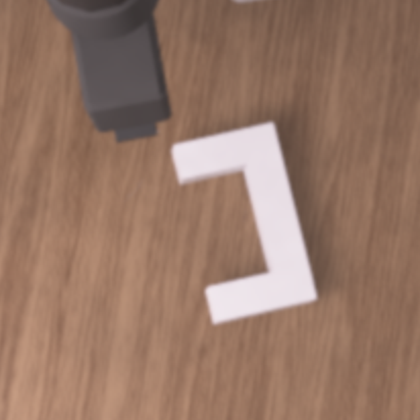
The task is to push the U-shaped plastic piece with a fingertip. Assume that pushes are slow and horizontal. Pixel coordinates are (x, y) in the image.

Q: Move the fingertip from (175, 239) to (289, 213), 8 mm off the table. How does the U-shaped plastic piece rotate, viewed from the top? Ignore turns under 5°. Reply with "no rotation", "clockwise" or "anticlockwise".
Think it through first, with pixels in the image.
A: In the image, it goes mostly right.
The center of mass is at (254, 221).
The push's line passes through the center of mass.
Pushing right, through the center of mass, slides it with almost no turn.
Answer: no rotation
